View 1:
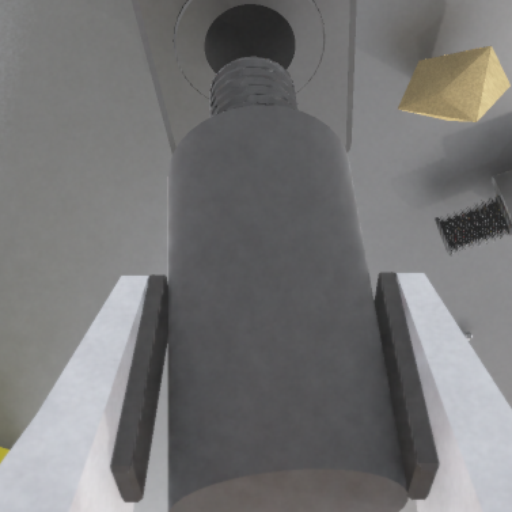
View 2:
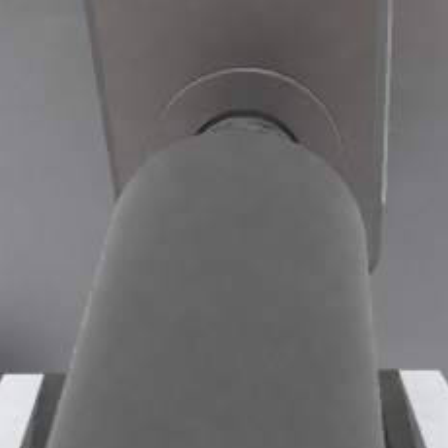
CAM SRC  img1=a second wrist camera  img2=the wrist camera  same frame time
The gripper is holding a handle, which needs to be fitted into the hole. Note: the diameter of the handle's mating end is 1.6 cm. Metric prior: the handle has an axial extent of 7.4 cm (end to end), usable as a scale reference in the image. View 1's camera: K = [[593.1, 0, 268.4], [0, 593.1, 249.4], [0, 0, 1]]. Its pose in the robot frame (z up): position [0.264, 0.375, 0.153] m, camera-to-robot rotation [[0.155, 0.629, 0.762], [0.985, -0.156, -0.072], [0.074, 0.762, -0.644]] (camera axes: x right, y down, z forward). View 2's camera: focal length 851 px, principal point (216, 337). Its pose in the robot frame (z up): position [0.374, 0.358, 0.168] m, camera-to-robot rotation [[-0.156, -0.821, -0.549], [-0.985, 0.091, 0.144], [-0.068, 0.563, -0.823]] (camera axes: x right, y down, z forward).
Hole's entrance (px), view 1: (250, 47)
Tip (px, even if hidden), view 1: (251, 92)
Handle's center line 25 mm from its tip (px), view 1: (260, 187)
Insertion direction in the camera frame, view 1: [-0.07, -0.76, 0.64]
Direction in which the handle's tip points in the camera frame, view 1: [-0.07, -0.77, 0.64]
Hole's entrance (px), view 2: (244, 166)
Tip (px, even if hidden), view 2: (244, 170)
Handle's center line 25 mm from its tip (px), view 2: (235, 259)
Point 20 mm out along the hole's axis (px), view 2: (238, 228)
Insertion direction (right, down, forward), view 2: [0.07, -0.56, 0.82]
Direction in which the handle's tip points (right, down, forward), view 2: [0.06, -0.56, 0.83]
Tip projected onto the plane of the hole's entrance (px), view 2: (246, 144)
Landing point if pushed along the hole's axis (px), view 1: (249, 63)
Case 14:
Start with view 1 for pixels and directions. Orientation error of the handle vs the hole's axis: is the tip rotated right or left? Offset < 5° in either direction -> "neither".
neither
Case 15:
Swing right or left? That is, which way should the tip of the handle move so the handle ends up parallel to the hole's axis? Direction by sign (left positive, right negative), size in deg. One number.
0.2
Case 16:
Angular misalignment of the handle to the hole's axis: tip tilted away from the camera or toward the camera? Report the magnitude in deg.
0.3° toward
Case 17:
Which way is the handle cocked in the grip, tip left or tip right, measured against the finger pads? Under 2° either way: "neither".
Left
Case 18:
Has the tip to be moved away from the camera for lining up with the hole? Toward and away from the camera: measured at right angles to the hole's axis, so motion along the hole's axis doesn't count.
No
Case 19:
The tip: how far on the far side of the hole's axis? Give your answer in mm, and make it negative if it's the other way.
3.4
